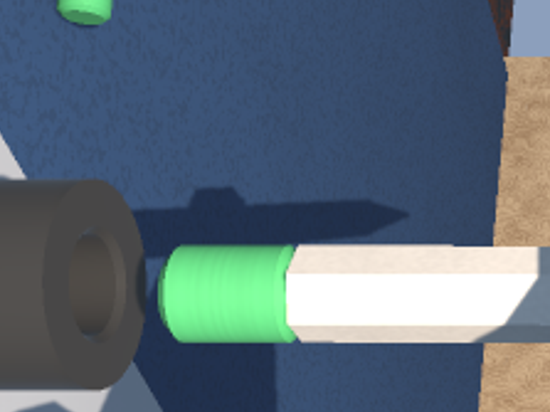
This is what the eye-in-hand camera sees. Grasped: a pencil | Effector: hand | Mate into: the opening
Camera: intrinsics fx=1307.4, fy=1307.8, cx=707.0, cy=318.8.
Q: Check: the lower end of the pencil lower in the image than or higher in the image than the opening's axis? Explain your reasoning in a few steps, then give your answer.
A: Leading end at x=174, y=293, opening at x=98, y=284
Gap along the axis ≈ 7.4 mm
Pushed straight in, it lands at x=100, y=293
Its miss has a component of 9.1 px down in the image
Scale that way ≈ 10.08 px/mm
Offset = 9.1 / 10.08 = 0.9 mm
Answer: lower

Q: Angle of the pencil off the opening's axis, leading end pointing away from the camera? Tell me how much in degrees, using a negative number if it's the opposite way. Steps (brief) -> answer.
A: If it were straight, the pencil would be seen about 66° from end-on
It's seen about 68° from end-on
Its rear end leans 68 - 66 = 2° away from the camera, so its leading end points towards the camera
Answer: -2

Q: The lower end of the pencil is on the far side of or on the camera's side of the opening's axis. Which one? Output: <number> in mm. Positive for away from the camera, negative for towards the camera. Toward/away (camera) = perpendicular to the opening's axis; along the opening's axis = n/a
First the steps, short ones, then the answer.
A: Leading end at x=174, y=293, opening at x=98, y=284
Gap along the axis ≈ 7.4 mm
Pushed straight in, it lands at x=100, y=293
Its miss has a component of 1.4 px away from the camera
Scale that way ≈ 4.93 px/mm
Offset = 1.4 / 4.93 = 0.3 mm
Answer: 0.3
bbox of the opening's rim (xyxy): [72, 233, 122, 336]
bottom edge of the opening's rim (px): x=99, y=336
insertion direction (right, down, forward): [-1.00, 0.00, 0.03]
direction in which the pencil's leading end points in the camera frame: [-1.00, 0.00, 0.00]
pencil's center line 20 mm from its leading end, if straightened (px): x=374, y=293
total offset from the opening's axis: 0.9 mm
